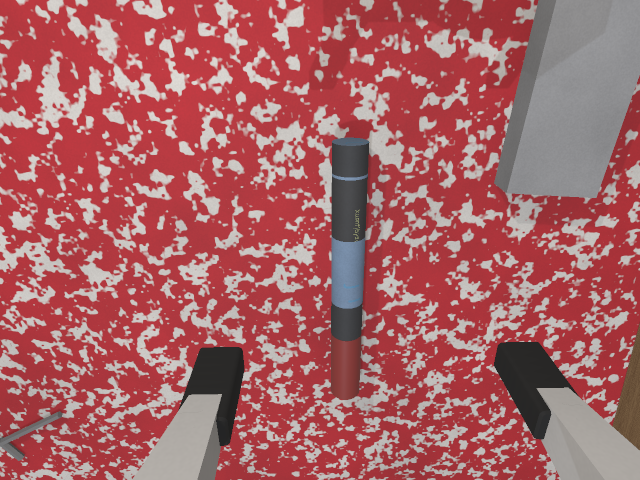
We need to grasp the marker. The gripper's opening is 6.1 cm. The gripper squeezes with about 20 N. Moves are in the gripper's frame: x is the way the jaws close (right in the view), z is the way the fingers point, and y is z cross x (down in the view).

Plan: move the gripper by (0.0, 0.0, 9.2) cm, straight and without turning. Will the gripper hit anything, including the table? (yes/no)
no

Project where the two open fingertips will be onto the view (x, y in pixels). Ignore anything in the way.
(273, 215) and (413, 213)

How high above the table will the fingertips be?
1.9 cm
